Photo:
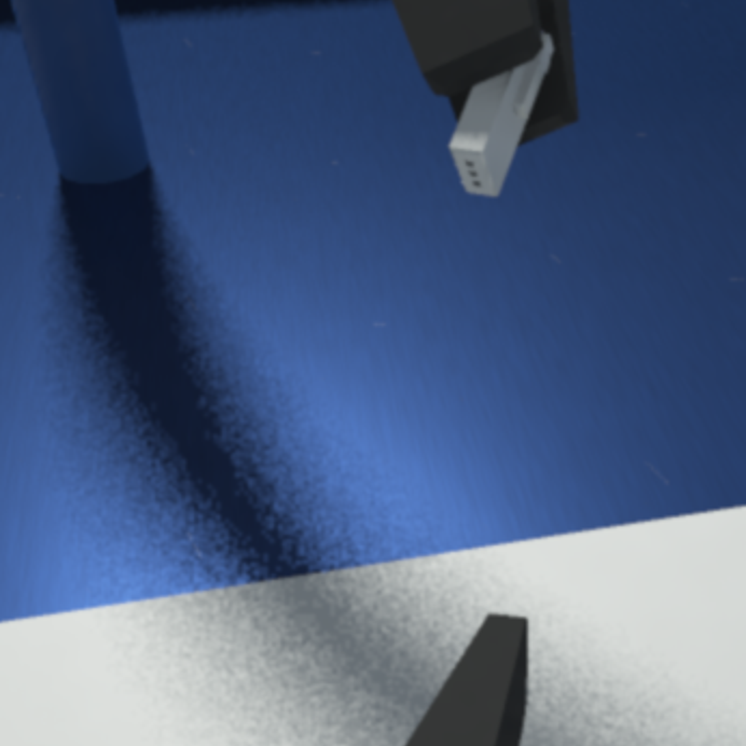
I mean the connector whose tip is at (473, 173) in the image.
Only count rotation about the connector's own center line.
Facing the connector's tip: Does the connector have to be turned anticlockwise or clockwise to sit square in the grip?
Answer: anticlockwise
